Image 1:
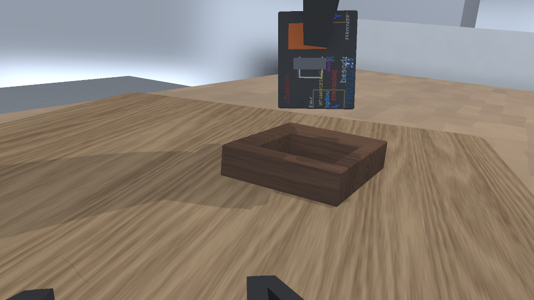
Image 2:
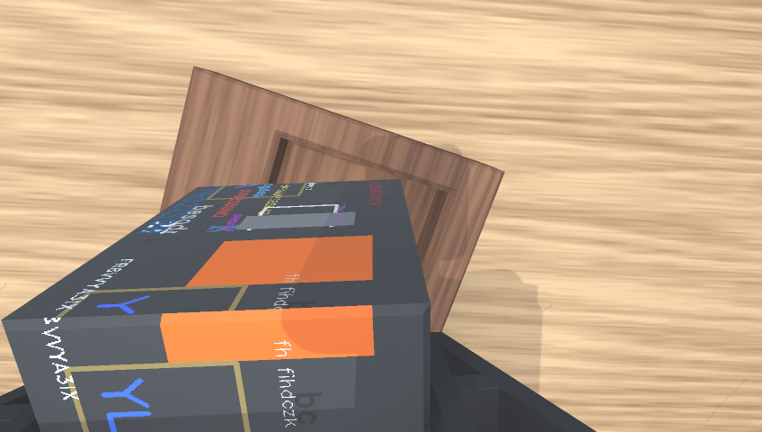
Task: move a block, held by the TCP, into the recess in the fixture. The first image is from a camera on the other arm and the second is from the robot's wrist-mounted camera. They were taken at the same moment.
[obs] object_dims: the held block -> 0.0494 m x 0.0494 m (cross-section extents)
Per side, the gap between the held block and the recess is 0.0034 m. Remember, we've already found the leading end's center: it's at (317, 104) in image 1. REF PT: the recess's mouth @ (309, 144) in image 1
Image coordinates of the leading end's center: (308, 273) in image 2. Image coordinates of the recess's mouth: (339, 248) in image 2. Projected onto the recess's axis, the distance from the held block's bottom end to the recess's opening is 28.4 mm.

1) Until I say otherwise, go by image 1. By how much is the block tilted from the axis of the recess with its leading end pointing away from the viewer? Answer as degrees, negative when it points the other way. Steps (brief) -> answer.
If it were straight, the block would be seen about 80° from end-on
It's seen about 82° from end-on
Its back end leans 82 - 80 = 2° away from the viewer, so its leading end points toward the viewer
=> -2
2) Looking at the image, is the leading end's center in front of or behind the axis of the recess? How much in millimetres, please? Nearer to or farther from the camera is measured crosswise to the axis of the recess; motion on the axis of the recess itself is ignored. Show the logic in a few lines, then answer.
Image 1: leading end at (317, 104), recess at (309, 144)
Image 2: leading end at (308, 273), recess at (339, 248)
Let g be the gap along the axis, d the offset away from image 1's camera, and s the offset to the right in image 1
s ≈ 2.5 mm
In image 1 it looks 29.2 mm out along the axis: 0.97 g + 0.25 d = 29.2
In image 2 it looks -7.1 mm across the axis (right is positive): -0.97 d - 0.24 s = -7.1
Solving: g = 28.4 mm, d = 6.7 mm
=> Behind, 6.7 mm
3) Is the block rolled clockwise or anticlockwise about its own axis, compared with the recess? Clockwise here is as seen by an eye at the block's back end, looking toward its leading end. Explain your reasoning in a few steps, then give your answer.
Across its leading end, its midline runs from (283, 103) to (351, 104)
Matched to the recess, that would run from (287, 102) to (349, 106)
So it's rolled about 21° anticlockwise
=> Anticlockwise
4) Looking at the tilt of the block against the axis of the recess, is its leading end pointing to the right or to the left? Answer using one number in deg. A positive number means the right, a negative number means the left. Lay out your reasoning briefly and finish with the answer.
Leading end at (317, 104)
30 mm back along its center line: (318, 60)
If it were straight, that would be at (322, 60)
The difference has a component of 4.0 px to the left
At about 1.46 px/mm, that's 4.0 / 1.46 = 2.7 mm
Its back end leans asin(2.7 / 30) = 5° that way, so its leading end points to the right
=> 5
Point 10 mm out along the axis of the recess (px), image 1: (310, 131)
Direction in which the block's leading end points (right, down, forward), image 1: [0.01, 0.97, 0.23]
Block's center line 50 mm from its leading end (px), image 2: (263, 415)
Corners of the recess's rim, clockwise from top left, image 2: (279, 137), (449, 193), (393, 345), (233, 300)
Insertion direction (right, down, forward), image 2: [-0.04, -0.23, 0.97]
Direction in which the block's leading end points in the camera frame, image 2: [-0.02, -0.32, 0.95]
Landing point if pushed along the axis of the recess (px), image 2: (318, 242)
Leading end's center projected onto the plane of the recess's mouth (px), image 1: (313, 143)
